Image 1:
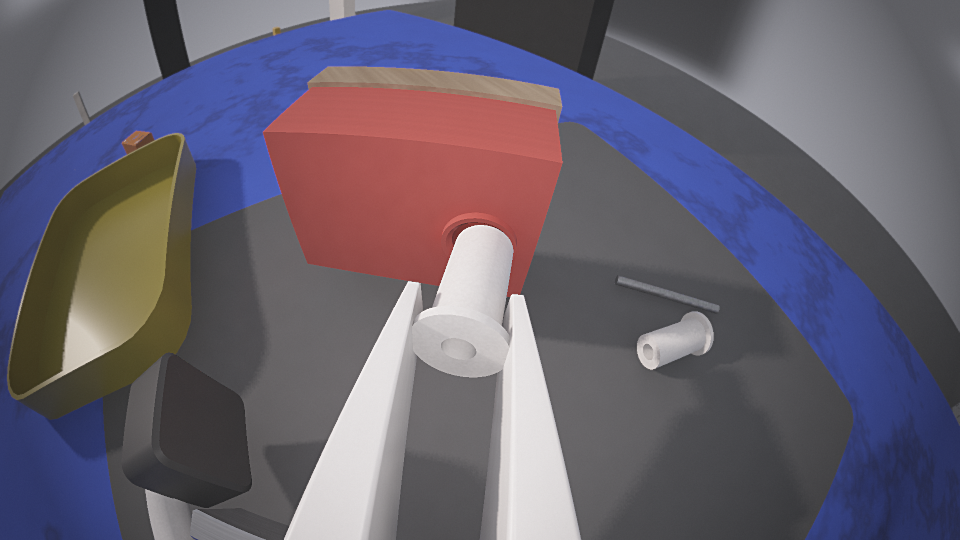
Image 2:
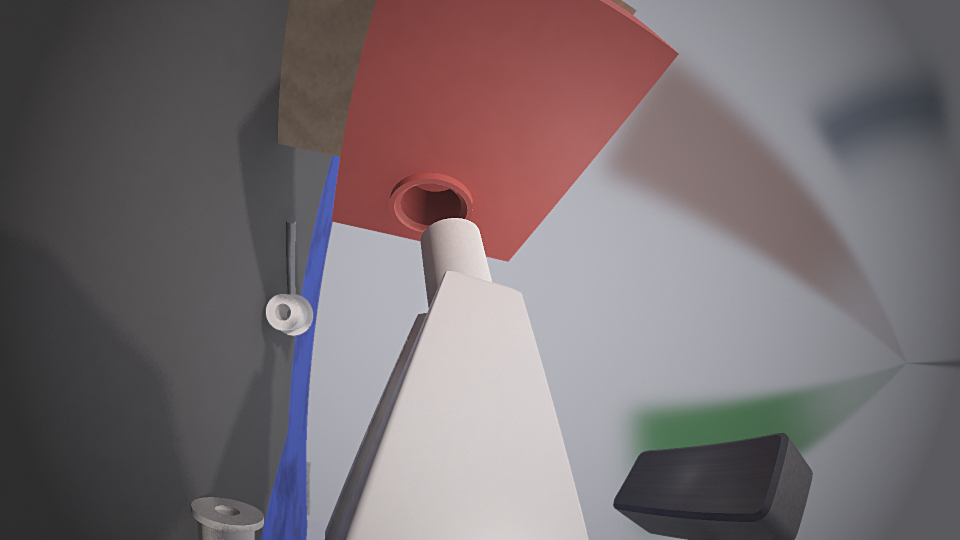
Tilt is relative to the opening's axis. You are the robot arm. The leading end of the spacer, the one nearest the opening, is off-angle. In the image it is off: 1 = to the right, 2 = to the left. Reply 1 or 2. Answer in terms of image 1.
1

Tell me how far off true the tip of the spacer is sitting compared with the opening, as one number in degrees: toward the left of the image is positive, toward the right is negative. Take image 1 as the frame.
-4°

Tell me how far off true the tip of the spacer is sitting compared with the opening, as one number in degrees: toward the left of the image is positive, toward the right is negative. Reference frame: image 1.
-4°

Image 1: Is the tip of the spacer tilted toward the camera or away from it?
away

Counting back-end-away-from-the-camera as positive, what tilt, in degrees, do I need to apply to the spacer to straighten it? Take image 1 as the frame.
9 degrees

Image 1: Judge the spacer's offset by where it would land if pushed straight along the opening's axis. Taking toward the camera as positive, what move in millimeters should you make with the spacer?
-6 mm

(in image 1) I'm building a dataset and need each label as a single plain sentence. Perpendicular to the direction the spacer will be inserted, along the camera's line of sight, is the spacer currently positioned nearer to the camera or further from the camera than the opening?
It is positioned nearer to the camera.

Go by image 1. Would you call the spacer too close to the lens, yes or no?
Yes

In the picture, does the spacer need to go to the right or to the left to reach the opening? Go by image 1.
It needs to go to the left.

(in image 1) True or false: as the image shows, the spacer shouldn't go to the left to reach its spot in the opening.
False

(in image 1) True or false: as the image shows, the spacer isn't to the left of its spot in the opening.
True
